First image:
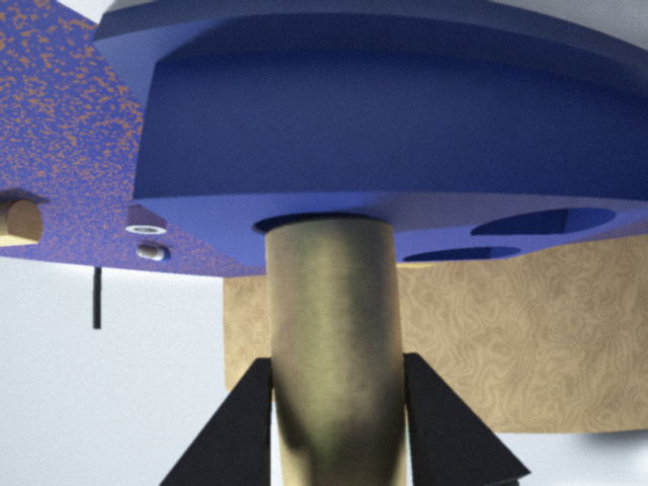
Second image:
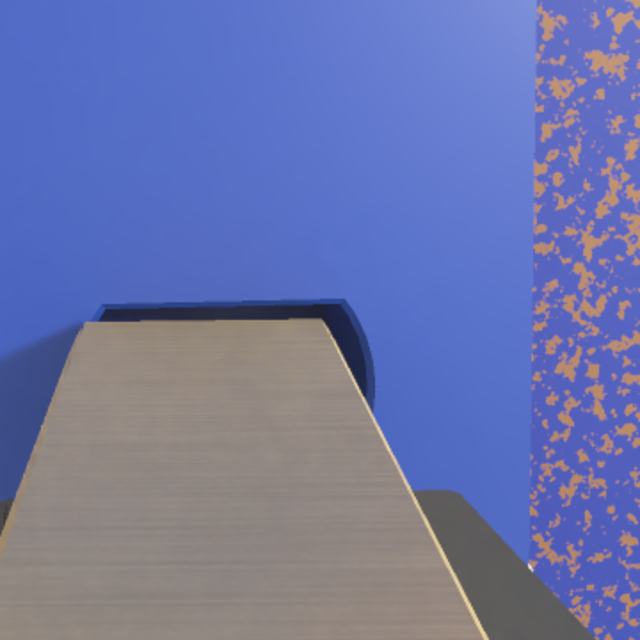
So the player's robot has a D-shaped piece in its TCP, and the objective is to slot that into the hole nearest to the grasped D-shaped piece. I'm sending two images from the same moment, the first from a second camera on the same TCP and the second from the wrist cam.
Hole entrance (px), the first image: (319, 228)
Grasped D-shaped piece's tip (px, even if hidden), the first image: (329, 231)
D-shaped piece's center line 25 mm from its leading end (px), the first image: (334, 308)
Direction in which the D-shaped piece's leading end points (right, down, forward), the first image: [-0.06, -0.98, 0.17]
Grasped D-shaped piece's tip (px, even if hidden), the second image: (204, 397)
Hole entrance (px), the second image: (224, 390)
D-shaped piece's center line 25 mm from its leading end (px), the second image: (208, 465)
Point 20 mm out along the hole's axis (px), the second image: (237, 439)
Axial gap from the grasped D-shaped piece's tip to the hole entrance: 1.0 mm
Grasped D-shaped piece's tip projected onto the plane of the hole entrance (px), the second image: (203, 395)
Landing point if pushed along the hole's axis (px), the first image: (328, 228)
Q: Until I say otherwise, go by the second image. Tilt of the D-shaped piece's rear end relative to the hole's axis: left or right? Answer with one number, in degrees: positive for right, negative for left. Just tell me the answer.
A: -2
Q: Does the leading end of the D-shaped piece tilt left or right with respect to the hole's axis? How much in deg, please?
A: Right, 2°
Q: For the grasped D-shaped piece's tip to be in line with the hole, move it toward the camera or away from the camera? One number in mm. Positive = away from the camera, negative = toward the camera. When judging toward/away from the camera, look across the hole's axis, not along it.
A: 0.0
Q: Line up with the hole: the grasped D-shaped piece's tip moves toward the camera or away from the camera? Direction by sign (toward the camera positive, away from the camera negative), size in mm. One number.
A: 0.0
